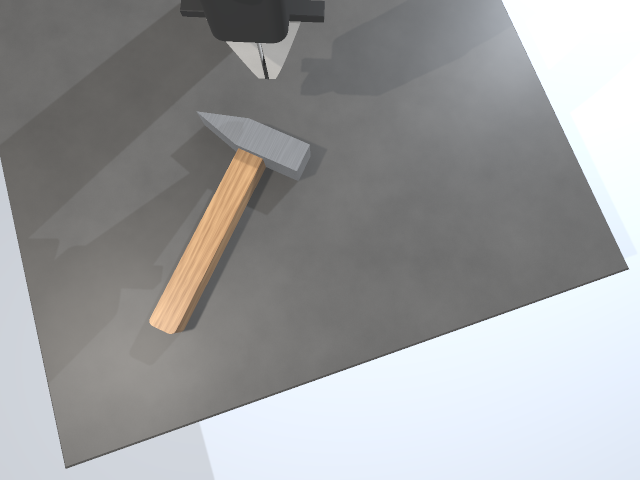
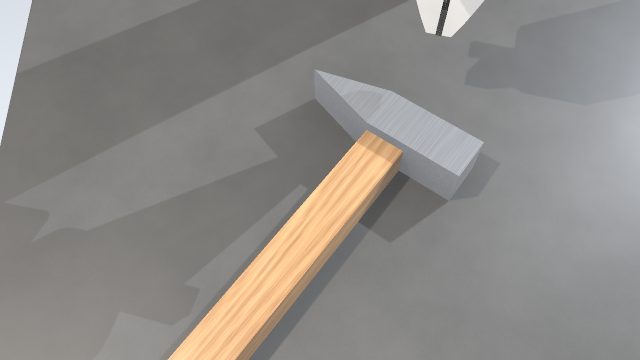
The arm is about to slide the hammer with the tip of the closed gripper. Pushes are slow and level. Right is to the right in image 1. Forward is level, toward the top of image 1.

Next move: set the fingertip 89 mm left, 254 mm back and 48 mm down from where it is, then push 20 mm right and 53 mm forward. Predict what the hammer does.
It slides along with almost no turn.
